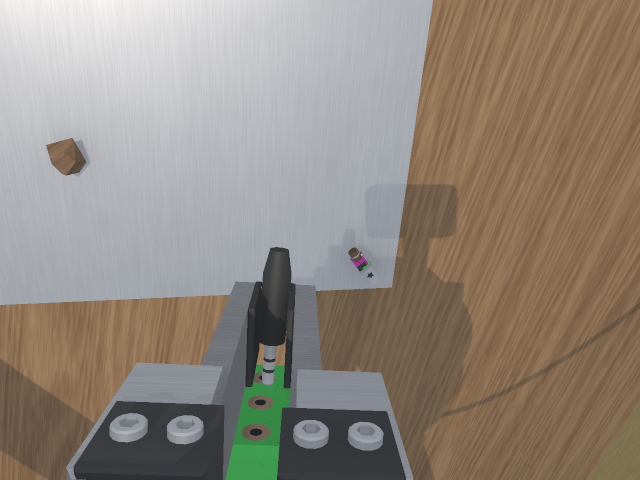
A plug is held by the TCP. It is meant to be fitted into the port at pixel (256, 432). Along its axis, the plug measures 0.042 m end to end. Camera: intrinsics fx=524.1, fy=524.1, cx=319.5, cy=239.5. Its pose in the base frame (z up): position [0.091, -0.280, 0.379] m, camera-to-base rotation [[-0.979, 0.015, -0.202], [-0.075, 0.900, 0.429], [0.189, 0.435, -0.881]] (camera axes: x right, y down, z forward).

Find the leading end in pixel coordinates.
[267, 383]

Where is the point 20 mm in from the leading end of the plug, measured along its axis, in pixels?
[273, 321]

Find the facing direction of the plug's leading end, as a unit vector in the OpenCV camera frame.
[-0.11, 0.97, 0.22]

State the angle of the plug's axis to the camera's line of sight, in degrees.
61

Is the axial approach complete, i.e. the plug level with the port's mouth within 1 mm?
no

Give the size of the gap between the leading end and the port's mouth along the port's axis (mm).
13.2

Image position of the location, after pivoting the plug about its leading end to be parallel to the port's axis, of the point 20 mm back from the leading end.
[270, 320]

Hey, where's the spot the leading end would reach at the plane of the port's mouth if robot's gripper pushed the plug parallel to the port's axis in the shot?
[265, 422]

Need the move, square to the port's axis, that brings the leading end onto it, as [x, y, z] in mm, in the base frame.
[3.4, -1.1, 4.7]

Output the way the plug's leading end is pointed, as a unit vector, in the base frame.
[0.07, 0.98, 0.20]

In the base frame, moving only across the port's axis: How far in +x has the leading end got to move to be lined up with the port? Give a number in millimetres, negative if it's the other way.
3.4

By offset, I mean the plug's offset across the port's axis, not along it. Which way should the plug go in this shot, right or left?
It should go left.

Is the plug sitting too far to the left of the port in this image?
No

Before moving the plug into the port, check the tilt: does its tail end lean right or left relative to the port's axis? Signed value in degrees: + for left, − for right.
-3

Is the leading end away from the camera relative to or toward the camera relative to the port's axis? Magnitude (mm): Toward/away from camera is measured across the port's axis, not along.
5.1 mm away

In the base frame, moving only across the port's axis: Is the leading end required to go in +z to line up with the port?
yes

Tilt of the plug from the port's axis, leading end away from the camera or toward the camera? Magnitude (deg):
0°

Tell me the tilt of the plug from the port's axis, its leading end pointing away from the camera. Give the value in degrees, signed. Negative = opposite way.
0

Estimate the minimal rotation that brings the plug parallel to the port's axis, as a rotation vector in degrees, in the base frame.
[1, -1, 2]

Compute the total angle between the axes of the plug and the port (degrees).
3
